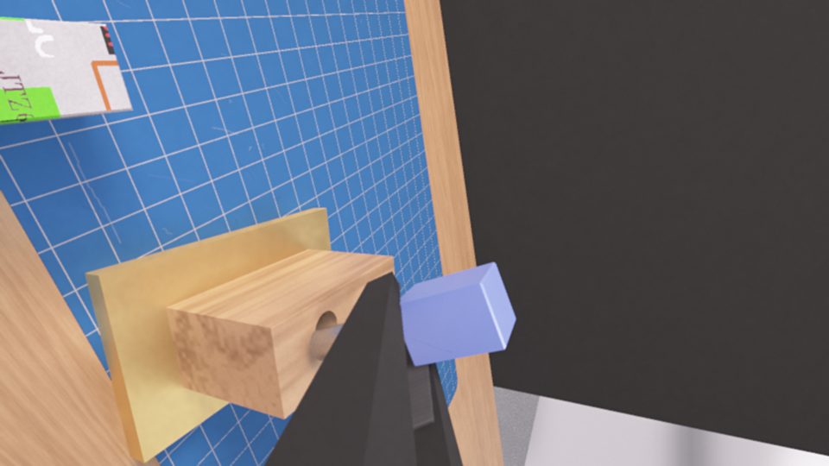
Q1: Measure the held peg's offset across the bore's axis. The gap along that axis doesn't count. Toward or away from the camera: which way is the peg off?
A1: Toward the camera

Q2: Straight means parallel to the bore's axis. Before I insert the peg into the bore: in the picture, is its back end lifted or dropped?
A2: Lifted

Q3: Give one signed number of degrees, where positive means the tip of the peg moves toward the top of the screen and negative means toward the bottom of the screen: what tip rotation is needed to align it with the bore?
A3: 19

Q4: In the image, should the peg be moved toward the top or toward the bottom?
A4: Top

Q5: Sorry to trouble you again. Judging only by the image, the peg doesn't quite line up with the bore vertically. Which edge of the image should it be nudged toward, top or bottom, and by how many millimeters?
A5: Top, 5.6 mm

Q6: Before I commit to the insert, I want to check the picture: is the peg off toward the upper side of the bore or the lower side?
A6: It's off toward the lower side in the picture.
